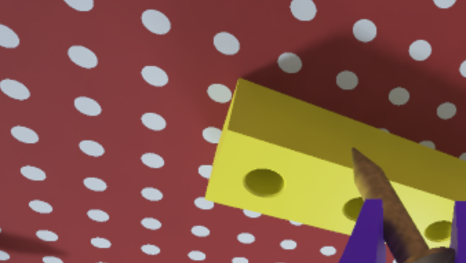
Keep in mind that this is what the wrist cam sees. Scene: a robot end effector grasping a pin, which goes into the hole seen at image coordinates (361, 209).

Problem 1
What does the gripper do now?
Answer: Swing the pin's rear end 18° to the left and 3° further from the camera, pivoting on its leading end. Shift the pin 1 mm to the right and 21 mm further from the camera. Then push it straight in.
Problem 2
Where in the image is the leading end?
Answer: x=353, y=149
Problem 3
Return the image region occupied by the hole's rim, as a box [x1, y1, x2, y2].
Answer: [344, 198, 378, 220]
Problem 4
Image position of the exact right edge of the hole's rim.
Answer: x=378, y=209
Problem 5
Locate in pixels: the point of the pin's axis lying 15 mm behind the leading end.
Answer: x=381, y=200
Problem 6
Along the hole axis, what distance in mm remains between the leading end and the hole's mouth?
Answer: 2 mm
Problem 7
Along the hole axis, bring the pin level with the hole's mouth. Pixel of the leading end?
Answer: x=352, y=141
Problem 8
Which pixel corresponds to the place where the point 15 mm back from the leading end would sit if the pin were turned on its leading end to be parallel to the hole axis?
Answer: x=355, y=206
